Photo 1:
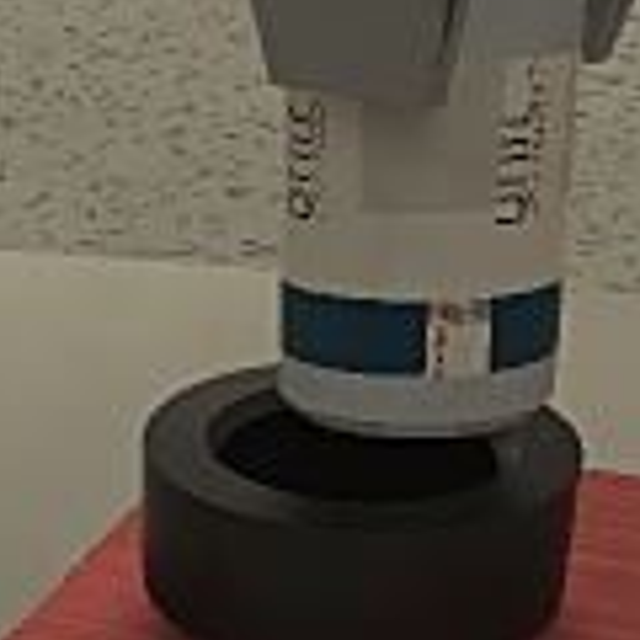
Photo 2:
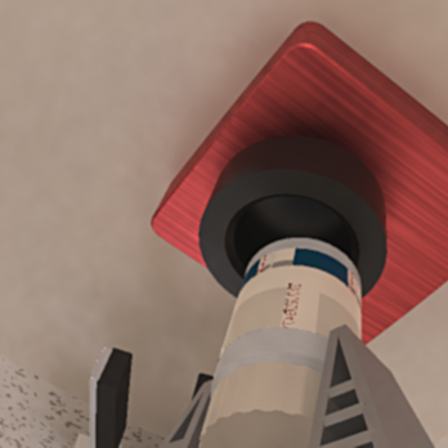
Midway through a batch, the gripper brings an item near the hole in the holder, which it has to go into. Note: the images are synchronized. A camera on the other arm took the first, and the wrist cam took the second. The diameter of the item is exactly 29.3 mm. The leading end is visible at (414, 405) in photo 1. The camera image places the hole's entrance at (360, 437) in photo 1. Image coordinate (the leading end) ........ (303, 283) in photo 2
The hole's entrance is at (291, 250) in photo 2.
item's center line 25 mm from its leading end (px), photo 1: (424, 164)
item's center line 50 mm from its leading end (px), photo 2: (280, 432)
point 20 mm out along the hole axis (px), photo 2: (281, 304)
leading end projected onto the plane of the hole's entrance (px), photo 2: (305, 268)
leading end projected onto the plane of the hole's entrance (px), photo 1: (410, 453)

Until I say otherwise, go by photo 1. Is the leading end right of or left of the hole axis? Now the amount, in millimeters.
right, 5.6 mm

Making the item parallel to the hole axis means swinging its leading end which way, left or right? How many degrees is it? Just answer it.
left, 2°

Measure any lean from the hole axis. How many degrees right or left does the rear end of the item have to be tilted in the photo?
2° right.

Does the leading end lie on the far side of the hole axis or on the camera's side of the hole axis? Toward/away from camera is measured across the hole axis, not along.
camera's side

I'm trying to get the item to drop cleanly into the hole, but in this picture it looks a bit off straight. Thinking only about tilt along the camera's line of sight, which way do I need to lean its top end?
Toward the camera

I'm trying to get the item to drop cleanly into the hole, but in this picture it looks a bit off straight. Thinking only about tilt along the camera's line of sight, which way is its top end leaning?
Away from the camera
